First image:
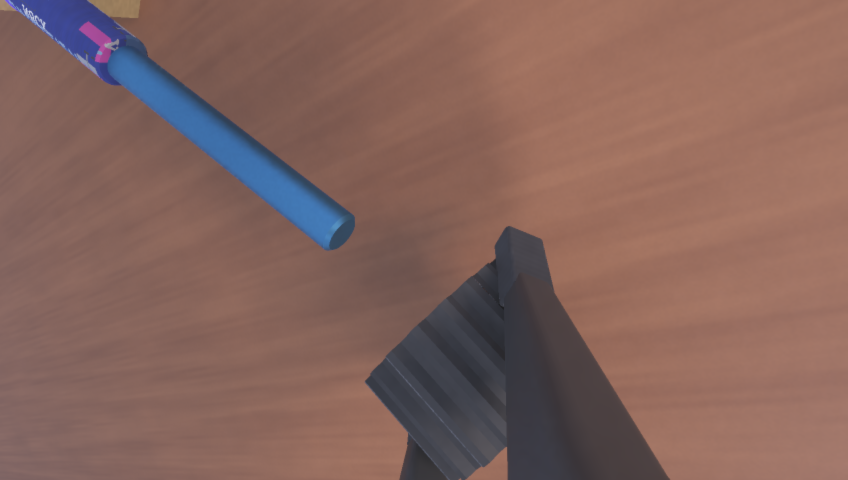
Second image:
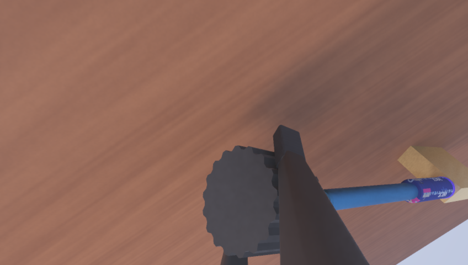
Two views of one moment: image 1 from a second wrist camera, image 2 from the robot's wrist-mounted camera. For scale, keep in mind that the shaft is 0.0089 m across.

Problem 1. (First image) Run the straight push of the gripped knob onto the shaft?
No. Tilt the gripped knob's rear end 8.8° toward the top of the picture and 6.2° toward the viewer, pivoting on its leading end. Shift the gripped knob 2.0 mm toward the top of the picture and 1.2 mm toward the viewer. Then guide it straight on.
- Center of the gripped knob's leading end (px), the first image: [432, 320]
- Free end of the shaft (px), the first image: [342, 234]
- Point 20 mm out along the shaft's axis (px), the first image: [420, 296]
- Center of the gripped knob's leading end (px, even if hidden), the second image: [281, 201]
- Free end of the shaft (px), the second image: [323, 200]
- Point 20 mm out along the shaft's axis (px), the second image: [287, 204]
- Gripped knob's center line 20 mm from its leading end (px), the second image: [240, 199]
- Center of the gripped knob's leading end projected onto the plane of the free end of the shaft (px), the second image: [326, 197]
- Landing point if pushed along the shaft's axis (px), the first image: [337, 244]

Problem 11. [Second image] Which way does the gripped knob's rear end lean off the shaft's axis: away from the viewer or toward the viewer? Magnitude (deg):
Toward, 9.1°

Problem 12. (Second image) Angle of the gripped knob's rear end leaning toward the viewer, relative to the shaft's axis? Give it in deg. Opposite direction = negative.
9.1
